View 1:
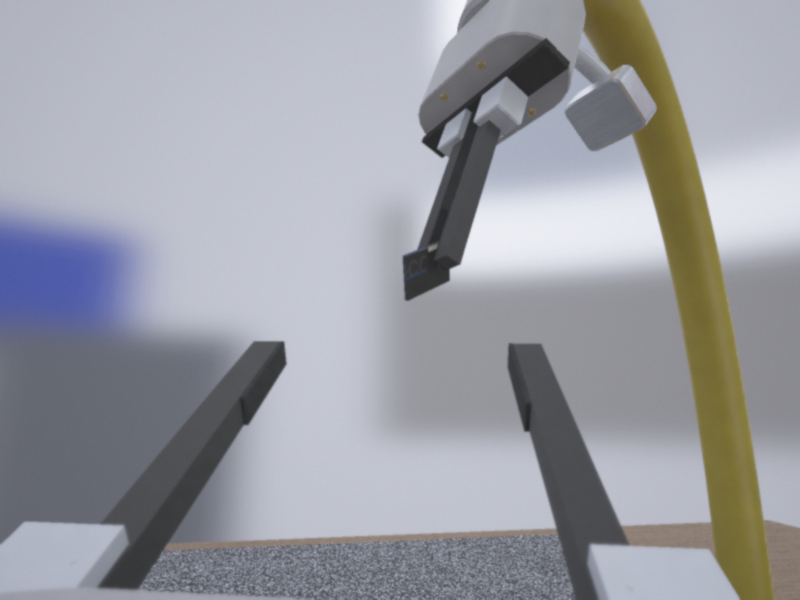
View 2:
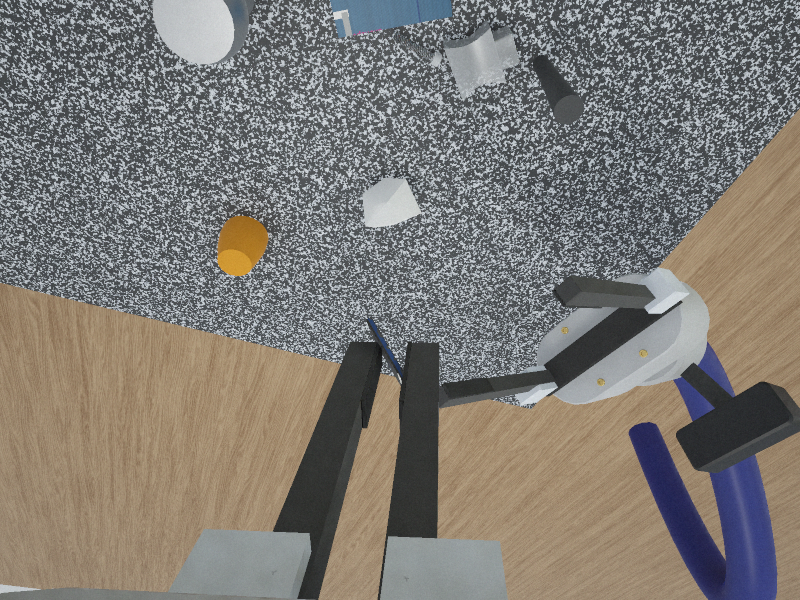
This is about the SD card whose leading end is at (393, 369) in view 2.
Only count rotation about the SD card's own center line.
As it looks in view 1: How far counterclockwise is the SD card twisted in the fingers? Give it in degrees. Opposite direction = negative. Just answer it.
-32
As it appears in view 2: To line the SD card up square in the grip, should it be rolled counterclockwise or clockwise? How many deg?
Clockwise, 32°
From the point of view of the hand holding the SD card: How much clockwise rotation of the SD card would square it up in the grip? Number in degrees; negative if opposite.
32
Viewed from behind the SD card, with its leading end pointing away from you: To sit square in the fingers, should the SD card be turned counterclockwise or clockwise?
Clockwise
